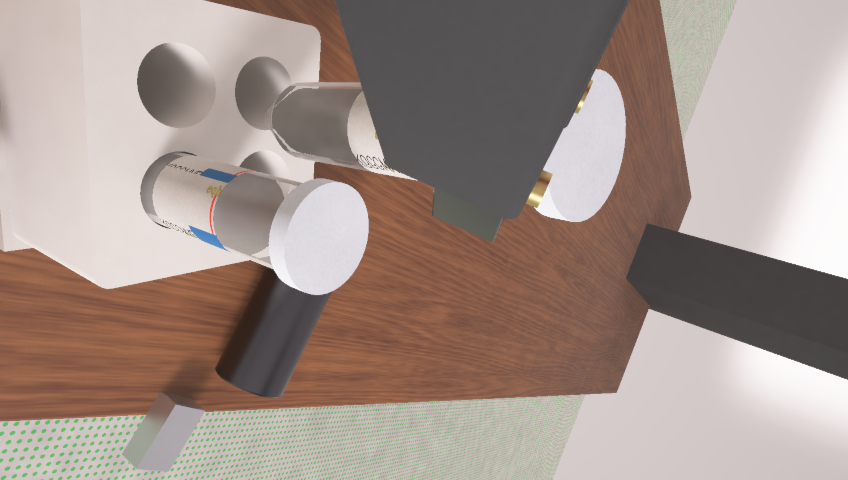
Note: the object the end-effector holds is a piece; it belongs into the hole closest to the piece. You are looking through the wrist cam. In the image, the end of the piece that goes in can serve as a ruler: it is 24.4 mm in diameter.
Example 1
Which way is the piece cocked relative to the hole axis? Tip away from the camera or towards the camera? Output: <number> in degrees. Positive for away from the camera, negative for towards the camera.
10.3
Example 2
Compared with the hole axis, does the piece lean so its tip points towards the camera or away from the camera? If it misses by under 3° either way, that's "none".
Away
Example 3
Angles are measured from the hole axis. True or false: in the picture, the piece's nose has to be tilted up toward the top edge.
True
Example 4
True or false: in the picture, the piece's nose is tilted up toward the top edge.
False
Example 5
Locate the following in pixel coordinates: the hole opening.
(265, 94)
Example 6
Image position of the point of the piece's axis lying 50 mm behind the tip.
(359, 126)
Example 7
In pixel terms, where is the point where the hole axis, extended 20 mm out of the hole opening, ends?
(304, 98)
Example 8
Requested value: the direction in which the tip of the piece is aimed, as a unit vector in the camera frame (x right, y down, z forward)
[-0.69, -0.20, 0.69]
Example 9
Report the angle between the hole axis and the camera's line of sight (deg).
38.3°
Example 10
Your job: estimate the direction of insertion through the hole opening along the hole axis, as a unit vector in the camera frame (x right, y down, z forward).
[-0.81, -0.23, 0.55]
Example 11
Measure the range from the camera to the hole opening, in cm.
20.5 cm
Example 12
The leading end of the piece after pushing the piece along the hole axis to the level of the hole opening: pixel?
(262, 116)
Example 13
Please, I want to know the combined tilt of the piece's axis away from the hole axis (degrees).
10.5°
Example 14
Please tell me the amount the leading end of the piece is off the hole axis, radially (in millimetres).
7.9 mm
